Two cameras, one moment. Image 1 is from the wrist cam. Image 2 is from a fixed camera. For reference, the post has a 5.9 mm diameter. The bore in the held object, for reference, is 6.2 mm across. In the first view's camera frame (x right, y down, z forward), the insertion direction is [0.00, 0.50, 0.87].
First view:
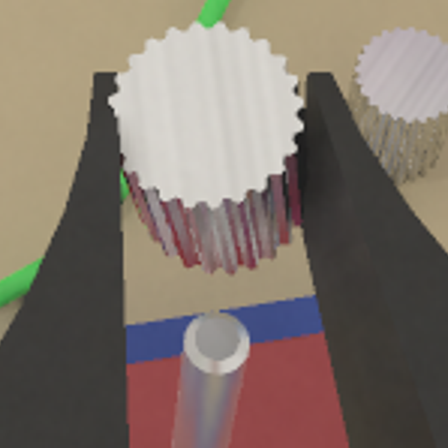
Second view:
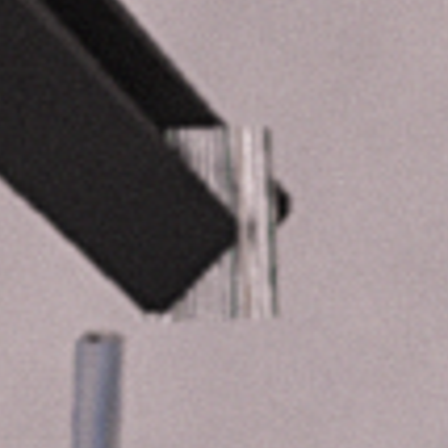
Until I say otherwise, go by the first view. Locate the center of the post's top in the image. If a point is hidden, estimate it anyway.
(217, 339)
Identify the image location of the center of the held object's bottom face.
(222, 189)
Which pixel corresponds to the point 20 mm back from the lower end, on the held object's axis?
(206, 119)
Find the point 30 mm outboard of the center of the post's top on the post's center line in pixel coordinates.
(240, 199)
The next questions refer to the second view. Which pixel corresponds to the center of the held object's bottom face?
(210, 318)
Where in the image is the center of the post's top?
(100, 330)
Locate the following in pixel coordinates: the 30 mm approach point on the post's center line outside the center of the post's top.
(111, 71)
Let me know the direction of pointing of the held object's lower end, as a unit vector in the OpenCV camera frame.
[0.03, 0.99, 0.10]
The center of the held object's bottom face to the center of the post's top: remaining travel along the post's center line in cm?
0.30 cm
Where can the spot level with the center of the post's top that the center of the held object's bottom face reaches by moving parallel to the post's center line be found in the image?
(208, 344)
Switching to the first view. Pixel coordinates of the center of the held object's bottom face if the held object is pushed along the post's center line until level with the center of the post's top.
(220, 203)
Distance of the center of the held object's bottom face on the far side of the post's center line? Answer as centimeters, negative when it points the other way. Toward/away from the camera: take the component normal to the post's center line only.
1.32
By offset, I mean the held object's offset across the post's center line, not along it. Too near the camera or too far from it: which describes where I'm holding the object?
Too far from it.
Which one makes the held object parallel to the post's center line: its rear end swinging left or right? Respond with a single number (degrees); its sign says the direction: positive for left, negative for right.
-6
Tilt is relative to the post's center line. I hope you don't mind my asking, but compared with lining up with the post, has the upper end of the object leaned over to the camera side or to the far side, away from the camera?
Camera side
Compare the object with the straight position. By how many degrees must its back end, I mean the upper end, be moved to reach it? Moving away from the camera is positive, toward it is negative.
+9°
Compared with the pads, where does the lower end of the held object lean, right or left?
right
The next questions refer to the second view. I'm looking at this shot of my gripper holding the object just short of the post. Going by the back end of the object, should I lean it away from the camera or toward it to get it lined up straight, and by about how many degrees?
Toward the camera, 10°
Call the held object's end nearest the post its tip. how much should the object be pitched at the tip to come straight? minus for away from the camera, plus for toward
-10°
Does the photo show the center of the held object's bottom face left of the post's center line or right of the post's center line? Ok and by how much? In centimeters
right, 1.23 cm
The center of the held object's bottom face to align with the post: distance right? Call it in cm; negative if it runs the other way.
-1.23
